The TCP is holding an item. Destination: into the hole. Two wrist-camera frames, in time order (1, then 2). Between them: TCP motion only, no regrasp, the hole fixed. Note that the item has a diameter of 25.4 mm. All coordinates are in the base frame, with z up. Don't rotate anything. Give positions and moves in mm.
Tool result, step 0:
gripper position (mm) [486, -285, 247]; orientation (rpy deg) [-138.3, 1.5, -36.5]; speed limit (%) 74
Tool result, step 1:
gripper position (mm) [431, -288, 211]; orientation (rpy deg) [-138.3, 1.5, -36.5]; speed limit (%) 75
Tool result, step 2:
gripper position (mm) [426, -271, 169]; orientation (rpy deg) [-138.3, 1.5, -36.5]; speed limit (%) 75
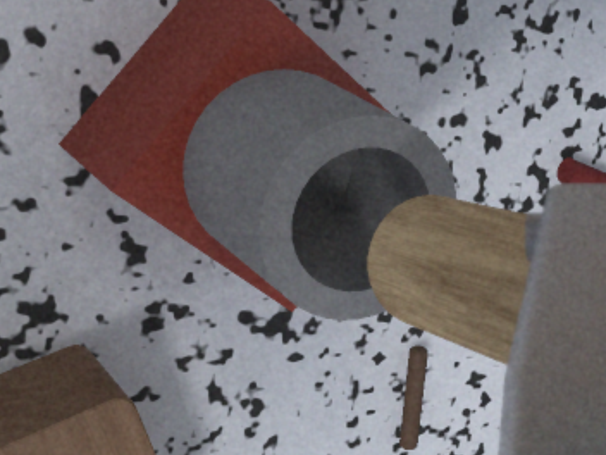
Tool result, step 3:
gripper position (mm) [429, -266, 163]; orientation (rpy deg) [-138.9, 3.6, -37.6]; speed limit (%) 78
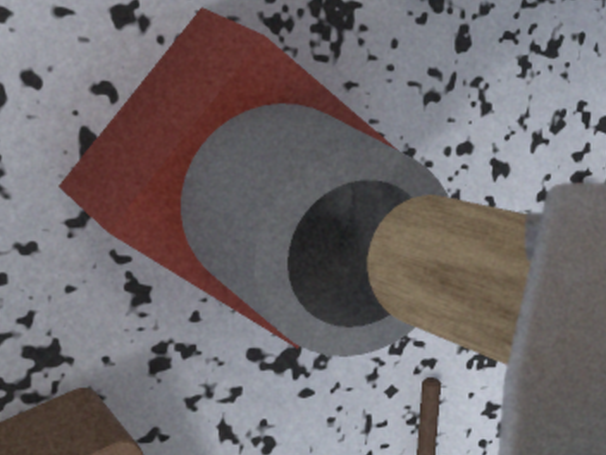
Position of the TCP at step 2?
[426, -271, 169]
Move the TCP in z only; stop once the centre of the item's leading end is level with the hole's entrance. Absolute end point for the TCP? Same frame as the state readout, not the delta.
[429, -266, 149]
